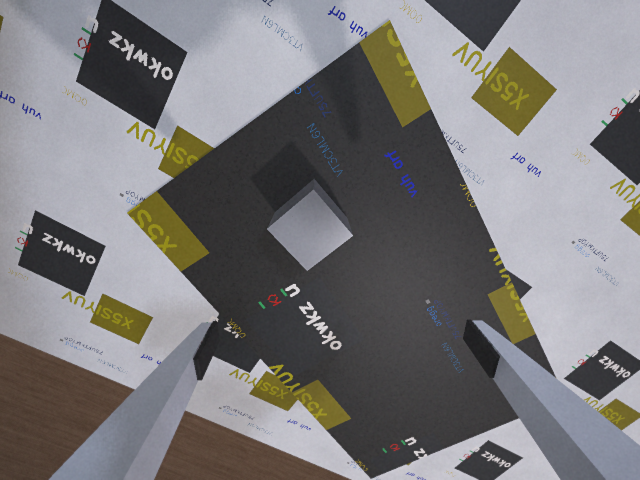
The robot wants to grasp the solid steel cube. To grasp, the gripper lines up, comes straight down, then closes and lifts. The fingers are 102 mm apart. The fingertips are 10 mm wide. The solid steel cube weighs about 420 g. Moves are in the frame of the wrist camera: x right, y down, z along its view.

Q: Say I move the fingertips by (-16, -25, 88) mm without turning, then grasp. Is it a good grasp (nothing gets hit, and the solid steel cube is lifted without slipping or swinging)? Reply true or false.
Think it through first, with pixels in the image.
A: Open fingertips: (239, 256) and (382, 256)
Their height above the table: 17 mm
Way in: clear.
The fingers overlap it by 21 mm from their tips.
They only catch its edge, so the first finger pushes it aside.
Answer: false

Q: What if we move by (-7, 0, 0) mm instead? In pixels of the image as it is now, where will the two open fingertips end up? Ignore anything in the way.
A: (201, 330) and (446, 328)

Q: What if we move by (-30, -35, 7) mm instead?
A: (155, 244) and (388, 243)

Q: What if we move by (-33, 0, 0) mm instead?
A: (139, 330) and (385, 328)

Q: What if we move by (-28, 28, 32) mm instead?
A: (187, 364) and (381, 362)
